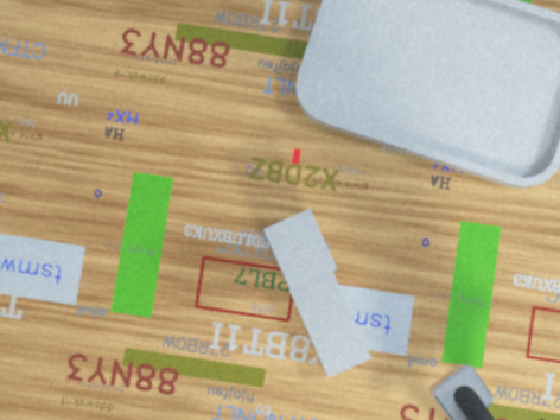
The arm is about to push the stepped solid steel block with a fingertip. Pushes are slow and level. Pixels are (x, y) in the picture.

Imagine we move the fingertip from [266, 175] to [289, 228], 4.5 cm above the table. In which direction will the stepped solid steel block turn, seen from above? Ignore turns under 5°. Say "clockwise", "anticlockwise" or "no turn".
no turn
